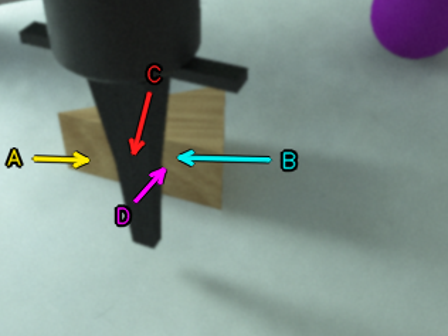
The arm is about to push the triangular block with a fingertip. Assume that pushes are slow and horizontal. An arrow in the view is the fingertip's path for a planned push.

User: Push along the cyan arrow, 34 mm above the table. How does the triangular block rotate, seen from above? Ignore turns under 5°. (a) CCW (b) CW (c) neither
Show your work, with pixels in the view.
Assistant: The push goes from [268, 159] to [180, 157].
In the view, it goes mostly left.
The center of mass is at [169, 144]. Projected to the push's height, it's at [168, 127].
The push's line passes below the center of mass.
Pushing left, below the center of mass, turns it clockwise.
Answer: b
